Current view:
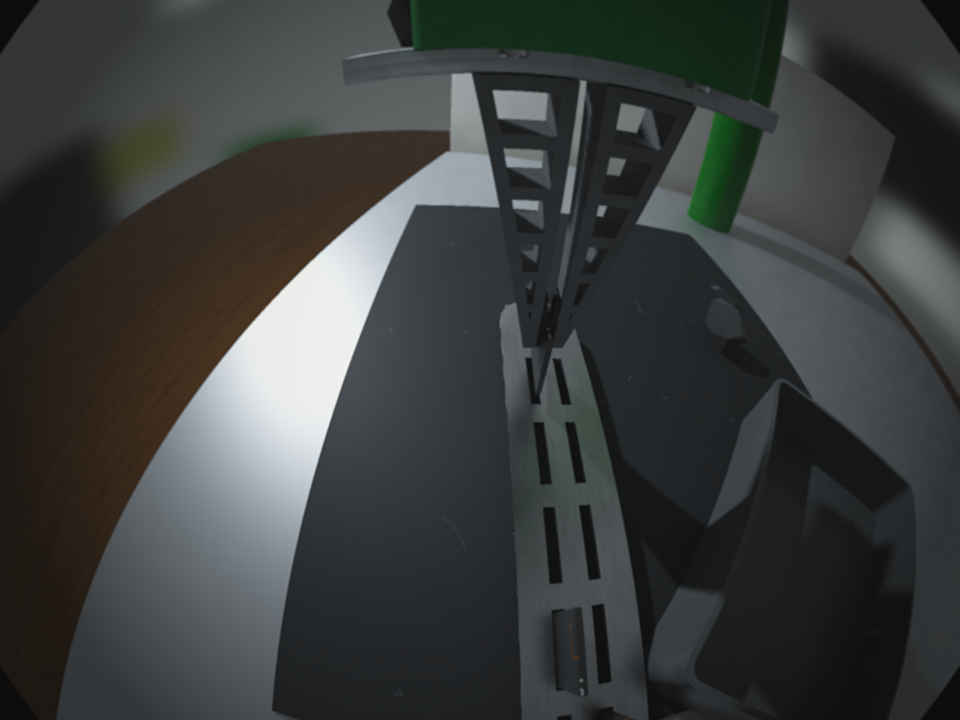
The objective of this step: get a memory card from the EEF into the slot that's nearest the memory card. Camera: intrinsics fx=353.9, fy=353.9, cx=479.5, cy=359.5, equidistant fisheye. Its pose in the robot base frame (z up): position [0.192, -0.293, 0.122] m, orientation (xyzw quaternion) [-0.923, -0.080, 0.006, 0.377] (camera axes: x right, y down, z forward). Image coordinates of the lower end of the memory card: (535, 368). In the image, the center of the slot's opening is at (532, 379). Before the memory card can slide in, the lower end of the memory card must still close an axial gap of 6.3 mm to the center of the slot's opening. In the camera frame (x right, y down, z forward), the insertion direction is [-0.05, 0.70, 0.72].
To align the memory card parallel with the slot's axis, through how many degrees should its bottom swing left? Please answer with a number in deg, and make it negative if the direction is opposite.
1
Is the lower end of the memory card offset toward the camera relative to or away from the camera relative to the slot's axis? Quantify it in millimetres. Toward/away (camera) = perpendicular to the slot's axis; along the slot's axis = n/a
away, 0.3 mm
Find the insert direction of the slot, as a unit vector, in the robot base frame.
[0.00, 0.00, -1.00]
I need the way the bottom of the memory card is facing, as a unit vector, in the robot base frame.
[0.03, 0.12, -0.99]
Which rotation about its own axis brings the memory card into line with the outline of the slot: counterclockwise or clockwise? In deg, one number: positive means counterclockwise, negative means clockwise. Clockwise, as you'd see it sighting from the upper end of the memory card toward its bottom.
0
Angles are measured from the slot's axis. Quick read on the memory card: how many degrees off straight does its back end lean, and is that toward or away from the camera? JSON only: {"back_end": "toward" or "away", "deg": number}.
{"back_end": "toward", "deg": 7}
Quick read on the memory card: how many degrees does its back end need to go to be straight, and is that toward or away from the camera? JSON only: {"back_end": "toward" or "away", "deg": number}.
{"back_end": "away", "deg": 7}
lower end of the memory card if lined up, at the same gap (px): (535, 369)
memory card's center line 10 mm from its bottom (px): (538, 353)
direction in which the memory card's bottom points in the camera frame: [0.00, 0.61, 0.79]
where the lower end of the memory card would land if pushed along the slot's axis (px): (533, 379)
